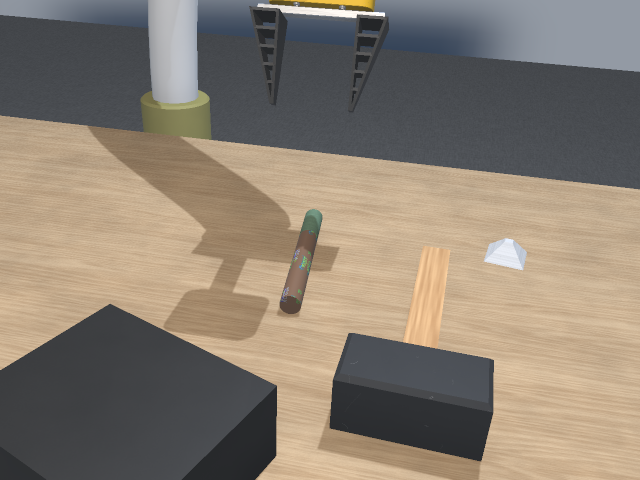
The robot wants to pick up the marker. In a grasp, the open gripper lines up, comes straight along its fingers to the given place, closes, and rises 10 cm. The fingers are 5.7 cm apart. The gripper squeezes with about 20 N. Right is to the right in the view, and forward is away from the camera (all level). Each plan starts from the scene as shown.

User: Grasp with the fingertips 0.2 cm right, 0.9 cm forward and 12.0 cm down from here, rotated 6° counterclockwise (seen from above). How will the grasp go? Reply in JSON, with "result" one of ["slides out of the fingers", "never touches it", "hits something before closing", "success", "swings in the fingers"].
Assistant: {"result": "success"}

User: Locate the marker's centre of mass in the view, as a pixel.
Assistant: (303, 255)

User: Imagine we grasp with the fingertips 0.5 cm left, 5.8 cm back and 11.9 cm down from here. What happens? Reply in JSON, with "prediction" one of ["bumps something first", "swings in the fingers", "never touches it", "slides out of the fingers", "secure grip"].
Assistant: {"prediction": "secure grip"}

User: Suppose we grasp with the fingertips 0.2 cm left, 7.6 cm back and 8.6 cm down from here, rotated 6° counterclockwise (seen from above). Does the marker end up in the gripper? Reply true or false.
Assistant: false

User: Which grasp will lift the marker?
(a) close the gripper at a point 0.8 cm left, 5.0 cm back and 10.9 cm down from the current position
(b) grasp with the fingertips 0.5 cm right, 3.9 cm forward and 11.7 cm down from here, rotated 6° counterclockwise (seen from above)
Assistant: (b)

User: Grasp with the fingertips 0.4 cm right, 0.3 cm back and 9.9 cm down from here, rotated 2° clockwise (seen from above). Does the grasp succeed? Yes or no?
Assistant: No

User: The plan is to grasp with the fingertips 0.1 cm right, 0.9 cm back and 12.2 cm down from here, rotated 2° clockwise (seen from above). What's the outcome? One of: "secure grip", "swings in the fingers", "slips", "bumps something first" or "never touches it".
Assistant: secure grip

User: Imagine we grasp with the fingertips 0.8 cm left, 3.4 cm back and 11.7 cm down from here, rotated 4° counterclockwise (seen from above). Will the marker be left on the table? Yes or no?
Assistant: No

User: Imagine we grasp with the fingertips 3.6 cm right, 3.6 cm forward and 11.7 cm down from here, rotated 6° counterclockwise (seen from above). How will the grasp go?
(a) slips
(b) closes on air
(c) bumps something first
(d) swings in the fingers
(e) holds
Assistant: c

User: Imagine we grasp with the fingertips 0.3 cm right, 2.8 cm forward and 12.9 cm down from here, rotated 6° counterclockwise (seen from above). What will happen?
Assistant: A finger hits the table on the way in.
